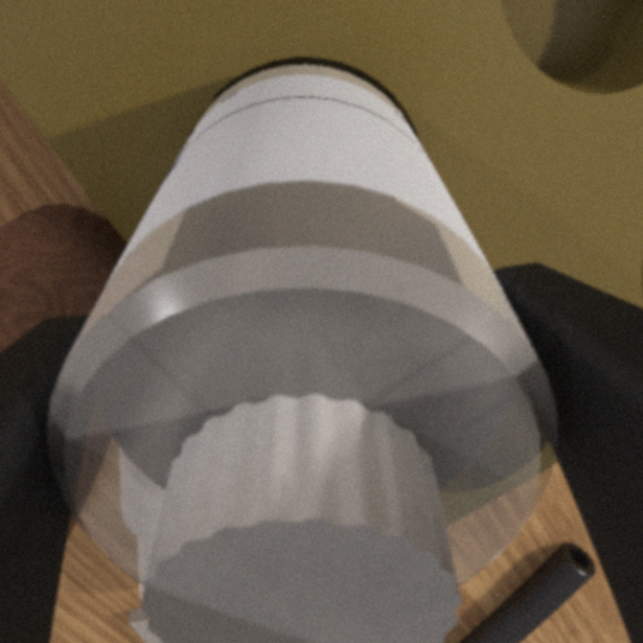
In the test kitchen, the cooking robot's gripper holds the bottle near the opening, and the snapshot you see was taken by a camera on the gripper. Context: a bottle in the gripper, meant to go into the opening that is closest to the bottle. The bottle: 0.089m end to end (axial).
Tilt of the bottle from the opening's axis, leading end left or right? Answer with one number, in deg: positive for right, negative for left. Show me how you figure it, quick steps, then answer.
Leading end at x=302, y=180
50 mm back along its center line: x=302, y=327
If it were straight, that would be at x=332, y=317
The difference has a component of 31.4 px left
At about 9.09 px/mm, that's 31.4 / 9.09 = 3.5 mm
Its back end leans asin(3.5 / 50) = 4° that way, so its leading end points right
=> 4
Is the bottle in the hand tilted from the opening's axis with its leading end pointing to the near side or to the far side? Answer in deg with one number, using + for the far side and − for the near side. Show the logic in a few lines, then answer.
If it were straight, the bottle would be seen about 18° from end-on
It's seen about 19° from end-on
Its back end leans 19 - 18 = 1° to the far side, so its leading end points to the near side
=> -1
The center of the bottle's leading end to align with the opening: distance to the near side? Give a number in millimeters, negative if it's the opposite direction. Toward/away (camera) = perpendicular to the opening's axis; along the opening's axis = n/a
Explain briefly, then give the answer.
Leading end at x=302, y=180, opening at x=303, y=179
Gap along the axis ≈ 3.4 mm
Pushed straight in, it lands at x=301, y=175
Its miss has a component of 4.4 px to the near side
Scale that way ≈ 5.25 px/mm
Offset = 4.4 / 5.25 = 0.8 mm
=> -0.8
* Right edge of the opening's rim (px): x=422, y=152
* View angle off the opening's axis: 18 degrees
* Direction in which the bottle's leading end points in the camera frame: [0.03, -0.34, 0.94]
